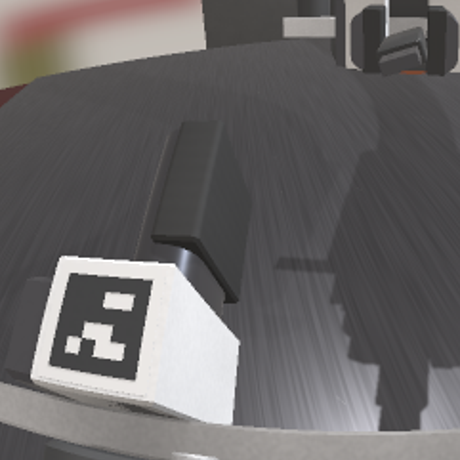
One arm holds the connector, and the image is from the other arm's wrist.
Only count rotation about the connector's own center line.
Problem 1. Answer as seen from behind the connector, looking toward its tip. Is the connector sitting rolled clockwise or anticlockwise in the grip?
clockwise
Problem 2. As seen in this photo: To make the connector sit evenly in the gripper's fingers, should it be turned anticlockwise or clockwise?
clockwise
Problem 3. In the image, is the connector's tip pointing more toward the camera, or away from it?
toward
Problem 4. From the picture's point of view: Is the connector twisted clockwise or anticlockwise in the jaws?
anticlockwise
